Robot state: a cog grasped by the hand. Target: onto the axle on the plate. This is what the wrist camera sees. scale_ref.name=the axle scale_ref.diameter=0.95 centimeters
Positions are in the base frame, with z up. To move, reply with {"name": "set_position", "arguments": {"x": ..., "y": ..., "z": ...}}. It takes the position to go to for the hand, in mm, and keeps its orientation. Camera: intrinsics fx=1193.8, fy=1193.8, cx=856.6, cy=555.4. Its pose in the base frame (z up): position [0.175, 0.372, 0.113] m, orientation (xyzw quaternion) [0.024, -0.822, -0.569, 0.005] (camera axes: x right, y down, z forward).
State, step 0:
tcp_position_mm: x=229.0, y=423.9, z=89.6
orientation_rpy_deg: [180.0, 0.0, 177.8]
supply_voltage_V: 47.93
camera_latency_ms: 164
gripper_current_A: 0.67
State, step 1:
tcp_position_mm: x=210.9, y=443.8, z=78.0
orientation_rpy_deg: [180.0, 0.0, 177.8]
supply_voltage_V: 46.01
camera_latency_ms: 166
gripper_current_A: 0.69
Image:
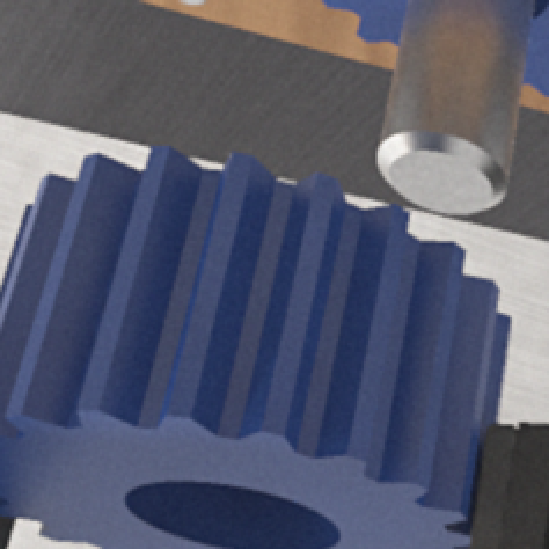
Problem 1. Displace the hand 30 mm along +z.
{"name": "set_position", "arguments": {"x": 210.9, "y": 443.8, "z": 108.0}}
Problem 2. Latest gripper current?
0.69 A
